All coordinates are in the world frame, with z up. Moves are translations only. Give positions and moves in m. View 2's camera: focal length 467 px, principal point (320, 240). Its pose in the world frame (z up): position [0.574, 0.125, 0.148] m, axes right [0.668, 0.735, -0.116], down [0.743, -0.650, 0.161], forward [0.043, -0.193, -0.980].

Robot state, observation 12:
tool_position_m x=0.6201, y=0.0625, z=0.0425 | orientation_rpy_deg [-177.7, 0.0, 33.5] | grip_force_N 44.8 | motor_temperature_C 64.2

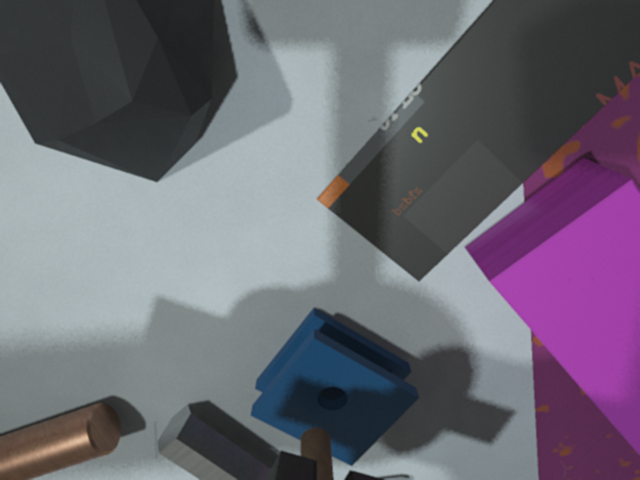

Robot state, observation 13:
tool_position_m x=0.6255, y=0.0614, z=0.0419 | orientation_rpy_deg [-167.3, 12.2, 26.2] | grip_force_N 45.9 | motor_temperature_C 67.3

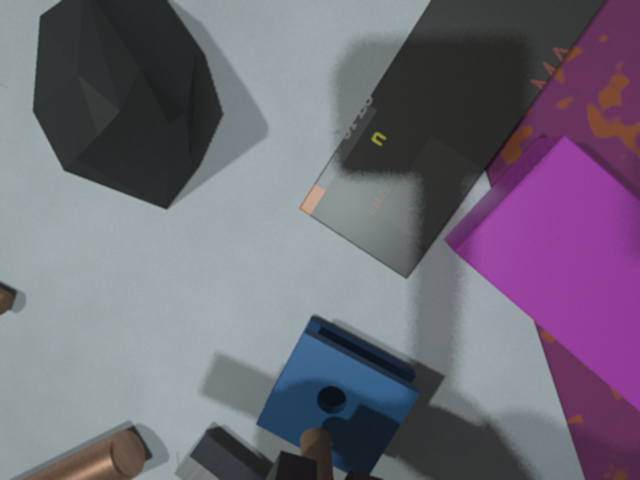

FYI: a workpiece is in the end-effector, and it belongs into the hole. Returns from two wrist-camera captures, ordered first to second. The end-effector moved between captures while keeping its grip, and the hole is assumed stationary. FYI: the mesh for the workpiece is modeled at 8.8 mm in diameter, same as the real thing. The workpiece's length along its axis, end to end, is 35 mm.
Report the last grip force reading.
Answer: 45.9 N
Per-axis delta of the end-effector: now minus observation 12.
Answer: x=0.0054, y=-0.0011, z=-0.0006
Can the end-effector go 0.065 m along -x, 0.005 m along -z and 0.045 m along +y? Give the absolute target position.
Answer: x=0.5605, y=0.1064, z=0.0369
